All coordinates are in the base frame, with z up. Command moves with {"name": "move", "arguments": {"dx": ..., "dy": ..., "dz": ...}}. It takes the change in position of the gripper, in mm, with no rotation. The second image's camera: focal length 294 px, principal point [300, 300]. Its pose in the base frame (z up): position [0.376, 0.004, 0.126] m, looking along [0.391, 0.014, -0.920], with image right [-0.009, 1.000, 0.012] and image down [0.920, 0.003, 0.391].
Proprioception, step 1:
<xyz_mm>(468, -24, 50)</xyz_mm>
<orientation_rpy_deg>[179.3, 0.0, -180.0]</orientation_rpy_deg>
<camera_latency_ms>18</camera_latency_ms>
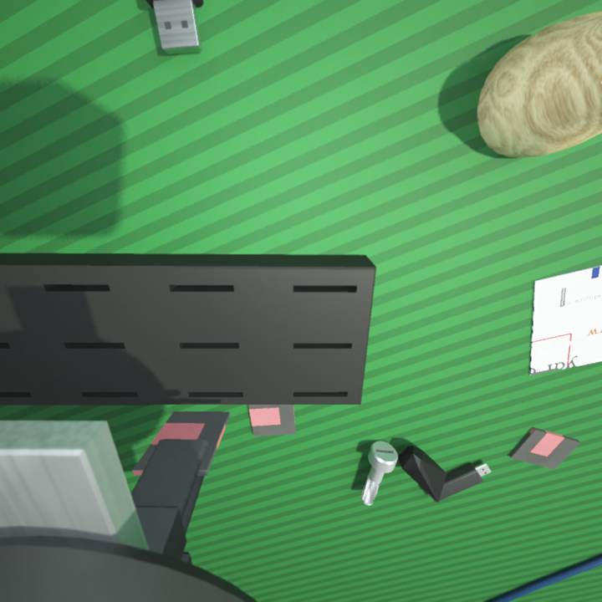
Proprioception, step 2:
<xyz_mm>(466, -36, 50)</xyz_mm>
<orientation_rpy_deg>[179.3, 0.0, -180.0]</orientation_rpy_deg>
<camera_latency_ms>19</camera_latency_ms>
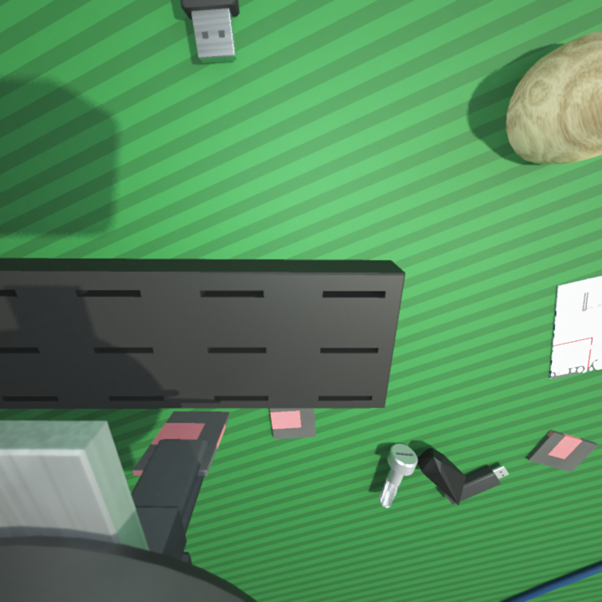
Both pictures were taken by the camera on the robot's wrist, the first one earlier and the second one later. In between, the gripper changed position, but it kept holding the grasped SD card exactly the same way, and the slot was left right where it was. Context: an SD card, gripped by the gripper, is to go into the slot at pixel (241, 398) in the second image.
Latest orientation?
[179.3, 0.0, -180.0]

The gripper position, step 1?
(468, -24, 50)

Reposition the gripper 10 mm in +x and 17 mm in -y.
{"name": "move", "arguments": {"dx": 10, "dy": -17, "dz": 0}}

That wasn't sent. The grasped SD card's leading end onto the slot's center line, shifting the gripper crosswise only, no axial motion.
{"name": "move", "arguments": {"dx": 0, "dy": 15, "dz": 0}}
